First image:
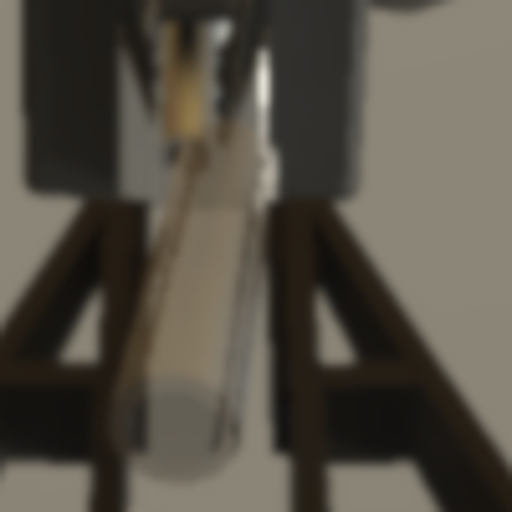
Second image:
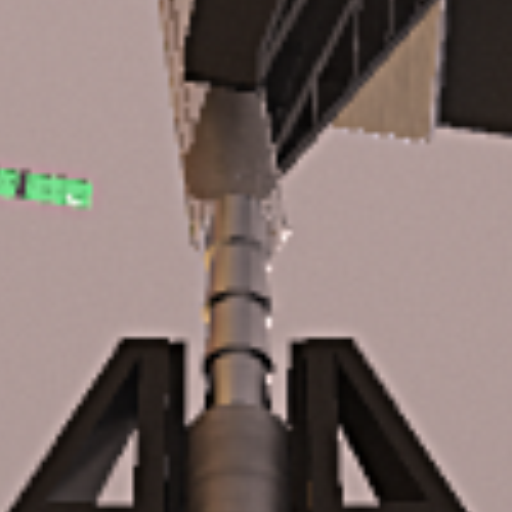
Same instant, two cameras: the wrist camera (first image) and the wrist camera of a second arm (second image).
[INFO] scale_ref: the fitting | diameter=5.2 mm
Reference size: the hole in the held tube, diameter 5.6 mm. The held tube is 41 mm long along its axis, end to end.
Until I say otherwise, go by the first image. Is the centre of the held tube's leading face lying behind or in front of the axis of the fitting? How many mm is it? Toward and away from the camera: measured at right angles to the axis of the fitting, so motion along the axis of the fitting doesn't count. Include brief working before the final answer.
The first image: leading end at [226, 164], fitting at [184, 156]
The second image: leading end at [240, 237], fitting at [237, 212]
Let g be the gap along the axis, d the offset away from the first image's camera, and s the offset to the right in the first image
s ≈ 3.3 mm
In the first image it looks 0.5 mm out along the axis: 0.51 g + 0.86 d - 0.02 s = 0.5
In the second image it looks -2.0 mm out along the axis: 0.67 g - 0.01 d - 0.74 s = -2.0
Solving: g = 0.7 mm, d = 0.3 mm
Answer: 0.3 mm behind

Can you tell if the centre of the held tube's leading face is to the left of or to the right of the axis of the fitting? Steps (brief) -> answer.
Leading end at [226, 164], fitting at [184, 156]
Gap along the axis ≈ 0.7 mm
Pushed straight on, it lands at [226, 160]
Its miss has a component of 42.3 px to the right
Scale that way ≈ 12.74 px/mm
Offset = 42.3 / 12.74 = 3.3 mm
Answer: Right

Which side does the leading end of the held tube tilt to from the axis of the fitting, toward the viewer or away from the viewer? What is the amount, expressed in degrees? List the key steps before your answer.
If it were straight, the held tube would be seen about 31° from end-on
It's seen about 24° from end-on
Its tail end leans 31 - 24 = 7° toward the viewer, so its leading end points away from the viewer
Answer: 7° away

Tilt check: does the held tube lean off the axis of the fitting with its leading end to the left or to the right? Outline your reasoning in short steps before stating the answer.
Leading end at [226, 164]
30 mm back along its center line: [192, 343]
If it were straight, that would be at [231, 389]
The difference has a component of 39.2 px to the left
At about 15.44 px/mm, that's 39.2 / 15.44 = 2.5 mm
Its tail end leans asin(2.5 / 30) = 5° that way, so its leading end points to the right
Answer: Right
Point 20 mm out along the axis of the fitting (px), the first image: [181, 297]
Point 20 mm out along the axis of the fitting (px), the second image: [237, 58]
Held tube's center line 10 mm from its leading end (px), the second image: [226, 150]
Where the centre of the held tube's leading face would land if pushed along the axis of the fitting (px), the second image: [240, 242]
